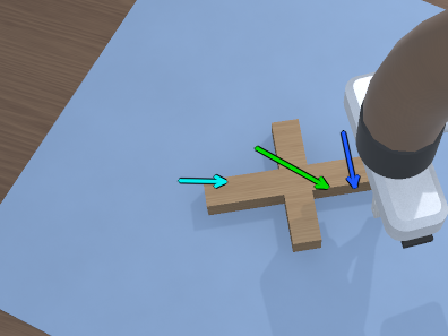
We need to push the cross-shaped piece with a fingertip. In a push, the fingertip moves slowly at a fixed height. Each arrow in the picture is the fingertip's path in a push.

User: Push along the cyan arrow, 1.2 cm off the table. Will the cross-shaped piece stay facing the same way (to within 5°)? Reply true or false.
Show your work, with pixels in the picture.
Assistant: The push goes from [180, 180] to [224, 181].
In the picture, it goes mostly right.
The center of mass is at [295, 184].
The push's line passes through the center of mass.
Pushing right, through the center of mass, slides it with almost no turn.
Answer: true
